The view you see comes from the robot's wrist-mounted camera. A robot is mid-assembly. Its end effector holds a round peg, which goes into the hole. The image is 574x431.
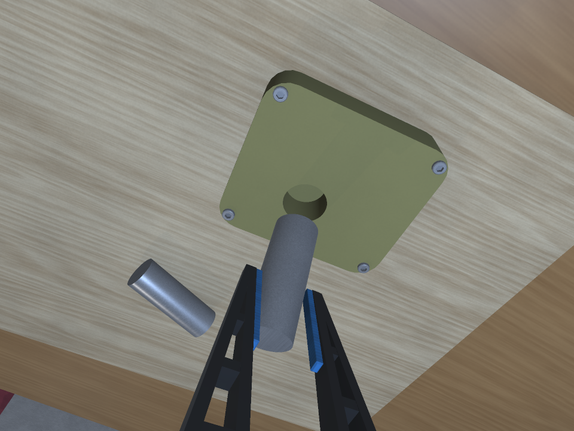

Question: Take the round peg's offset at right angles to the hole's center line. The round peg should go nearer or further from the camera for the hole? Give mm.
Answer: Nearer, 5.6 mm.
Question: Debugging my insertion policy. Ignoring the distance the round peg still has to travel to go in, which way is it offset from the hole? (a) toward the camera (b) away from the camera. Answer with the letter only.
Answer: b
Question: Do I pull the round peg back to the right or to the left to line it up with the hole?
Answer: right
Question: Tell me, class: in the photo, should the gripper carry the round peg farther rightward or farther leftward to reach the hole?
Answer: It should carry it farther rightward.
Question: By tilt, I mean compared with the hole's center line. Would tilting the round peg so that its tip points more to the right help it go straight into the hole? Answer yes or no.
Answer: no
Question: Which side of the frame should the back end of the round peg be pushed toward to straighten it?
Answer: Right
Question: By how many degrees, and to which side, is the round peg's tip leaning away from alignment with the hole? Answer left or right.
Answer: 8.3 degrees, right
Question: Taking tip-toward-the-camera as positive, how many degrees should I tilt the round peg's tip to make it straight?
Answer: -13.7 degrees
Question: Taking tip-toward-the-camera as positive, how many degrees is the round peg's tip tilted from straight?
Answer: 13.7 degrees
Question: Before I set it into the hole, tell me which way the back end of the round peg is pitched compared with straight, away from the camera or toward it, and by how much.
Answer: Away from the camera by 13.7°
